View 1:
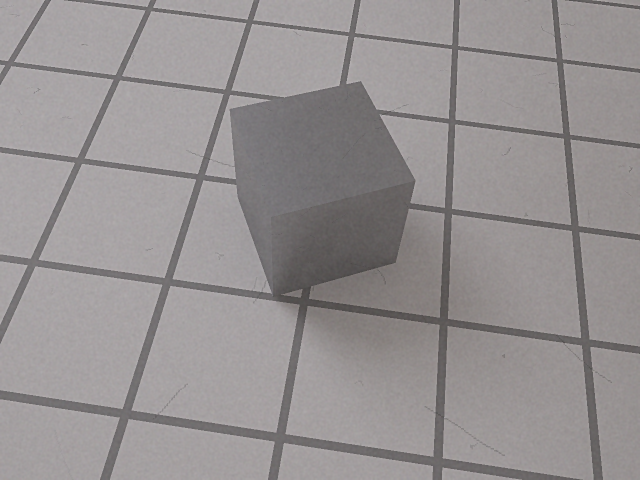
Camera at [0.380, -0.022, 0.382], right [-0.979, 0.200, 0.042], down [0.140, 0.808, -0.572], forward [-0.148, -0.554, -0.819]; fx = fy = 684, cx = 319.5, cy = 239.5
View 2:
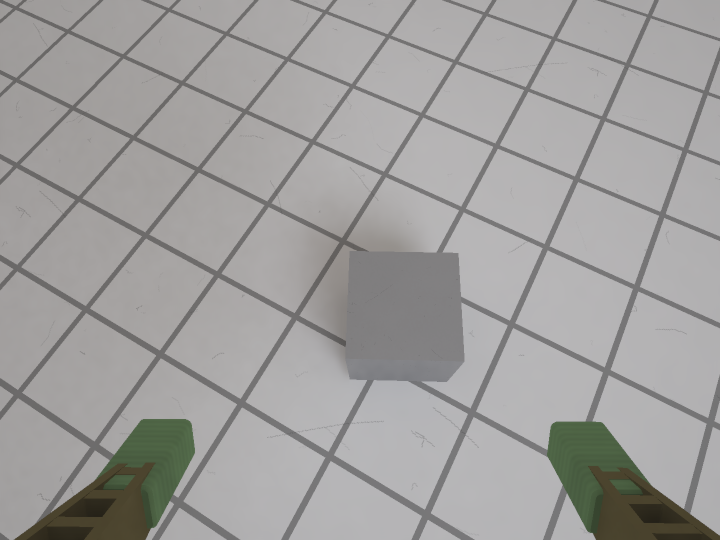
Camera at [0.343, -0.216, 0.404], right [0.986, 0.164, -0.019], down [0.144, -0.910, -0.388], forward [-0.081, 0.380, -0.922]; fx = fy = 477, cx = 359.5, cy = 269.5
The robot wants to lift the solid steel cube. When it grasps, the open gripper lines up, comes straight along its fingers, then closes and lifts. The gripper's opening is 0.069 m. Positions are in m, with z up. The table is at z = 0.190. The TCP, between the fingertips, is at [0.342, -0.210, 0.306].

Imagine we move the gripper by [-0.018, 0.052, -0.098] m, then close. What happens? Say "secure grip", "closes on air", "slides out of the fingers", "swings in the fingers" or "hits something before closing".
hits something before closing

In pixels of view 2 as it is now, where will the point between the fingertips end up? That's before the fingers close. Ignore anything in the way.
[345, 318]

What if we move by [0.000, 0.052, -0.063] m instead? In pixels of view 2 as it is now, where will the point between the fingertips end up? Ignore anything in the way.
[392, 296]

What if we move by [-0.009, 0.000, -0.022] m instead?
[334, 437]

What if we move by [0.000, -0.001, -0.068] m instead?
[369, 454]
